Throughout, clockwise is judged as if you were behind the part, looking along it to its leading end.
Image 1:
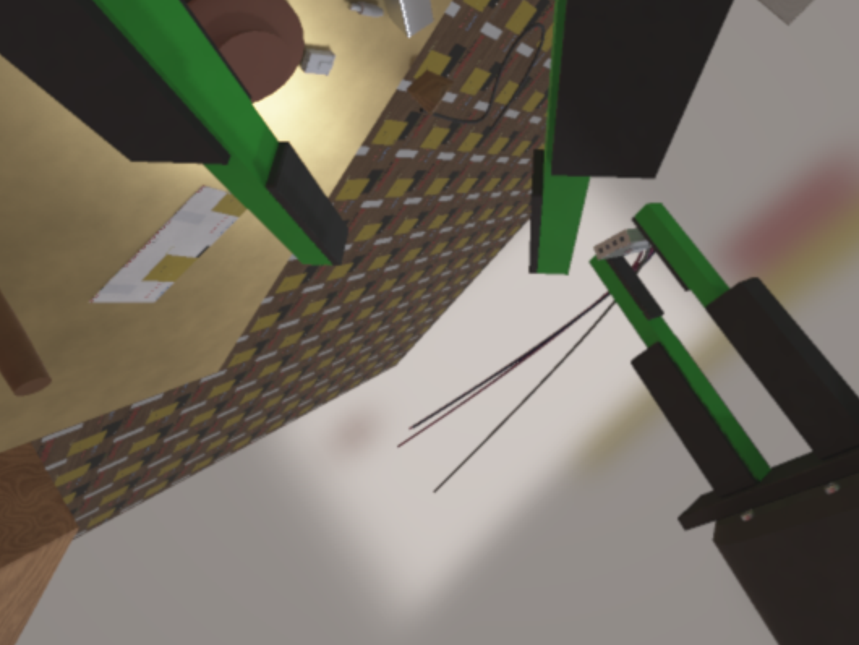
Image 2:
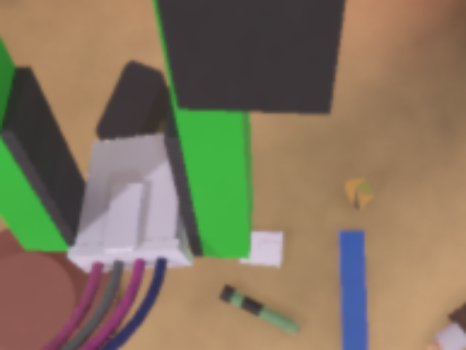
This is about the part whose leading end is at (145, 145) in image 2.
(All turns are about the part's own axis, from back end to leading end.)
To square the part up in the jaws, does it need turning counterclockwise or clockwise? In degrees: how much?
Clockwise, 15 deg

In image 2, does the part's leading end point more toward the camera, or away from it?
Away

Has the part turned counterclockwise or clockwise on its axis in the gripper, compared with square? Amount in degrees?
Counterclockwise, 15 deg
